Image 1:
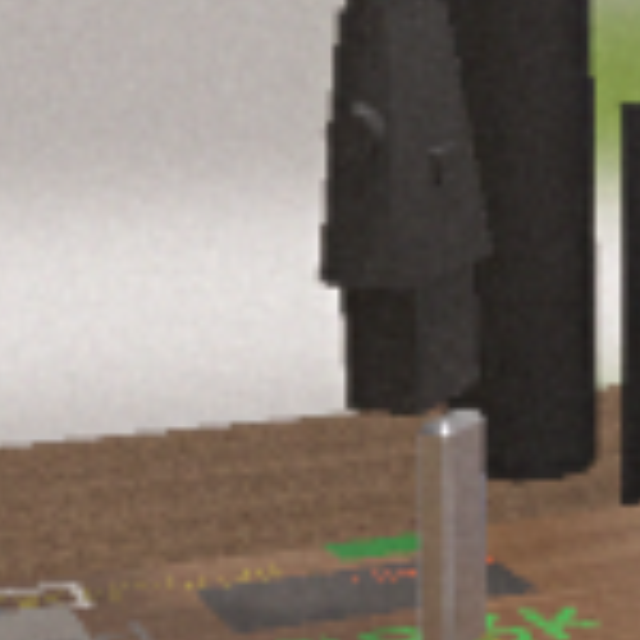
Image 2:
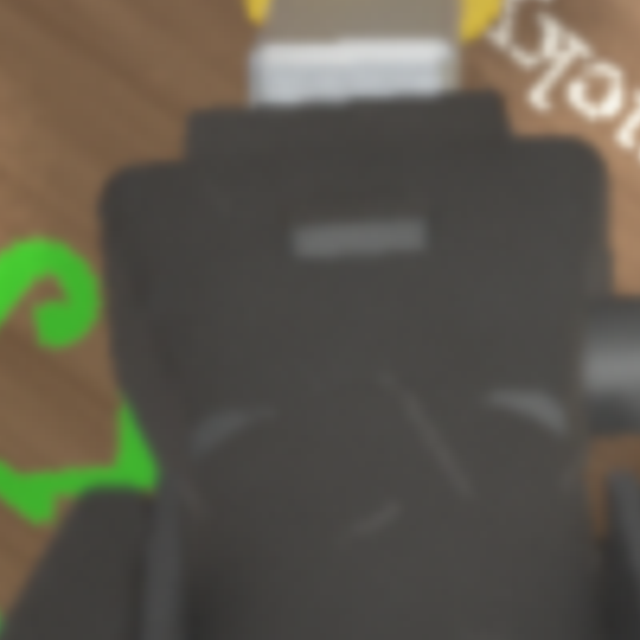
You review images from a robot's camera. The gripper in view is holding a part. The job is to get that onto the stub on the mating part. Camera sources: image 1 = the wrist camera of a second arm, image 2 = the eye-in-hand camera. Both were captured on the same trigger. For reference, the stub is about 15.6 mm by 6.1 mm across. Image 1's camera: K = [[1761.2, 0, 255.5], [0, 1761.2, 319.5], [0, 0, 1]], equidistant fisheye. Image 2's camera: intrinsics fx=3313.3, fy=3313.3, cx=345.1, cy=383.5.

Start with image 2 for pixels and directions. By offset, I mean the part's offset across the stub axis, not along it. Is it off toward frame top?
No

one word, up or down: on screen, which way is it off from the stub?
down

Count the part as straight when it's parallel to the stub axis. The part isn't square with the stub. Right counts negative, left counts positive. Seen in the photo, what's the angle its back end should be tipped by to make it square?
4.2°

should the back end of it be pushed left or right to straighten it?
left
